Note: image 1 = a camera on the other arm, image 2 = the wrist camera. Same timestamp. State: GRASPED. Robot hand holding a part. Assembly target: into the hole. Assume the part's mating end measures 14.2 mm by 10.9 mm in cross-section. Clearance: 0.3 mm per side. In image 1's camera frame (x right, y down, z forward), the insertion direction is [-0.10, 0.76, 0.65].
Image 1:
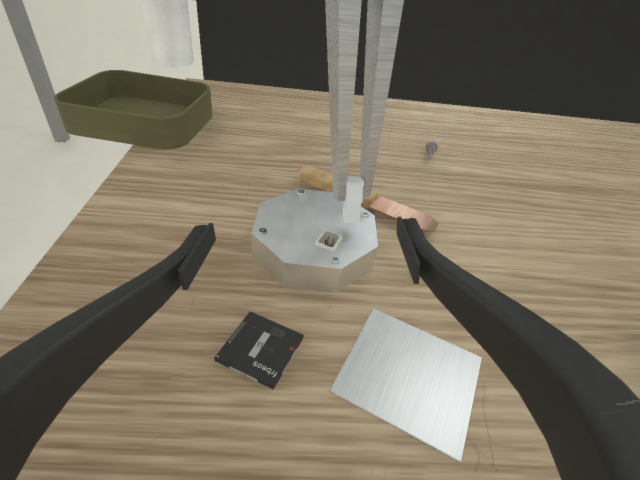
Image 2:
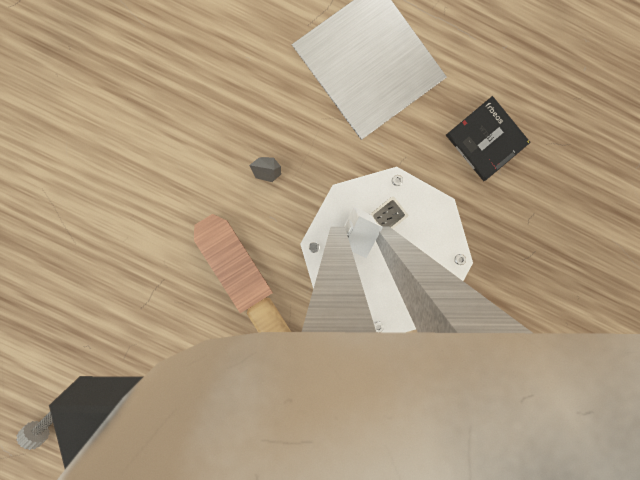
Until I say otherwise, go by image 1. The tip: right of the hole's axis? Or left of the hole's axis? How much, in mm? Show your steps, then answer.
Tip at (351, 219), hole at (329, 238)
Gap along the axis ≈ 9.1 mm
Pushed straight in, it lands at (349, 229)
Its miss has a component of 18.0 px right
Scale that way ≈ 1.4 px/mm
Offset = 18.0 / 1.4 = 12.9 mm
=> right, 12.9 mm

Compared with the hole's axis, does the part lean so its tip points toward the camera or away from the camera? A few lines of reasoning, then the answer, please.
Tip at (351, 219)
20 mm back along its center line: (352, 192)
If it were straight, that would be at (355, 196)
The difference has a component of 4.0 px away from the camera
At about 0.79 px/mm, that's 4.0 / 0.79 = 5.1 mm
Its rear end leans asin(5.1 / 20) = 15° that way, so its tip points toward the camera
=> toward

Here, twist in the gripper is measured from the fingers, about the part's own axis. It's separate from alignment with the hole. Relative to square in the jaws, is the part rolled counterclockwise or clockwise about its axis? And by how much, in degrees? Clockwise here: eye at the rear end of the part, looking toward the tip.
clockwise, 25°

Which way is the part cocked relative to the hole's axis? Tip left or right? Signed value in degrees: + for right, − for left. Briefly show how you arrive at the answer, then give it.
Tip at (351, 219)
20 mm back along its center line: (352, 192)
If it were straight, that would be at (355, 196)
The difference has a component of 3.3 px left
At about 1.46 px/mm, that's 3.3 / 1.46 = 2.3 mm
Its rear end leans asin(2.3 / 20) = 7° that way, so its tip points right
=> 7

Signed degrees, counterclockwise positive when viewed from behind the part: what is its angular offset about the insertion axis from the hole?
+26

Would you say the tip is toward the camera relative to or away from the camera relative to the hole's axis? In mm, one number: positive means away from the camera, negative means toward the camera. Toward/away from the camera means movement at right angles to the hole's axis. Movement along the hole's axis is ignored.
14.8

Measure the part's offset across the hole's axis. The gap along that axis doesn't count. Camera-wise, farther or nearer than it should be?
Farther

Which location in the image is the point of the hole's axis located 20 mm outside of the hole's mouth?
(332, 216)

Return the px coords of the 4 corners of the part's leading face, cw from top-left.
(342, 215), (357, 215), (360, 223), (344, 223)

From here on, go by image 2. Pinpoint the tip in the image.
(356, 223)

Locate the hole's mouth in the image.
(389, 215)

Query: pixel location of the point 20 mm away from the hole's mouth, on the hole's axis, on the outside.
(398, 212)

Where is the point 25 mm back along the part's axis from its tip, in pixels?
(361, 235)

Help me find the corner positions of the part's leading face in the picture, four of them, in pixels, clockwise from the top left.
(353, 206), (372, 215), (360, 239), (341, 230)

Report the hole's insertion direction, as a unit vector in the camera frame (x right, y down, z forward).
[-0.04, 0.01, 1.00]

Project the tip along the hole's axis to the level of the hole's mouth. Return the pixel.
(354, 224)
